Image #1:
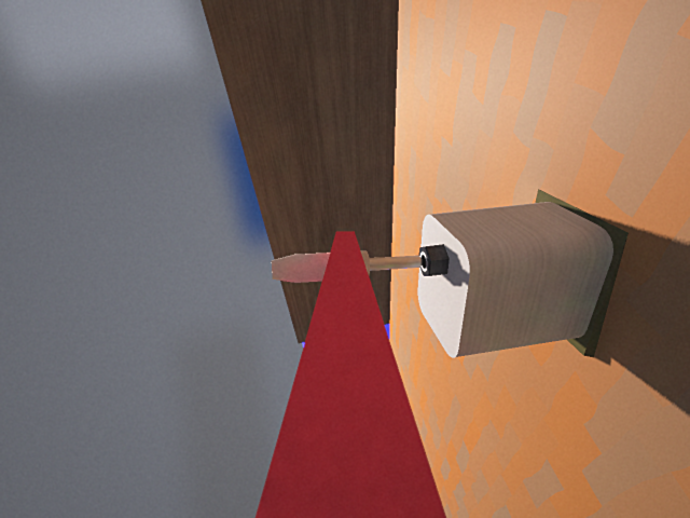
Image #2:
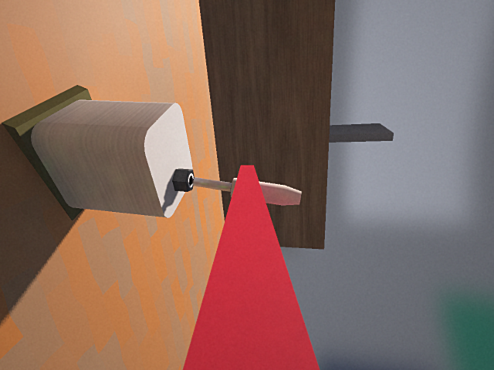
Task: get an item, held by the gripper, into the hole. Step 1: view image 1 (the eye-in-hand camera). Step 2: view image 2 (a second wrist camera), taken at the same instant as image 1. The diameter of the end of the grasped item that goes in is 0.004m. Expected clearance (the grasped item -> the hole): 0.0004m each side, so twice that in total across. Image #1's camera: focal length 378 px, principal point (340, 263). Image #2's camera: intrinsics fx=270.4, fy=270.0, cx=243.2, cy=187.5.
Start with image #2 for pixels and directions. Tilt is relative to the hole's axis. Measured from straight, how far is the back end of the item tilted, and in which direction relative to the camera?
2°, away from the camera
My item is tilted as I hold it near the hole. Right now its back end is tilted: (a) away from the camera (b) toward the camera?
a
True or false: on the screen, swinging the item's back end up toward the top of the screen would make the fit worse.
False
